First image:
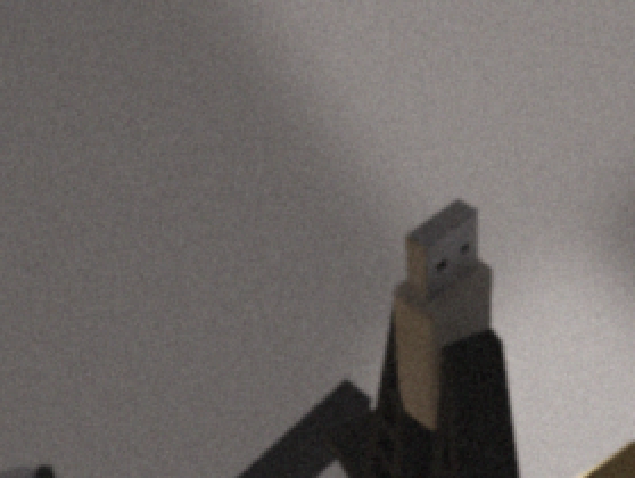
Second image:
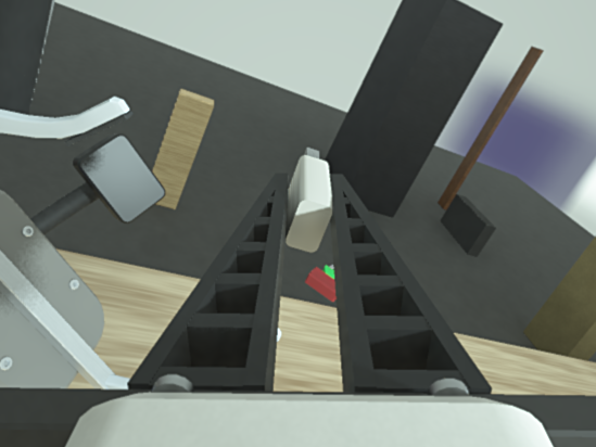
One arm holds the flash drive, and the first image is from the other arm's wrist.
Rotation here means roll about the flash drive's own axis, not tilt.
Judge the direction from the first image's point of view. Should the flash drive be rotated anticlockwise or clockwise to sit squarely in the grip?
Clockwise

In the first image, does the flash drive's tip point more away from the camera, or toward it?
Toward
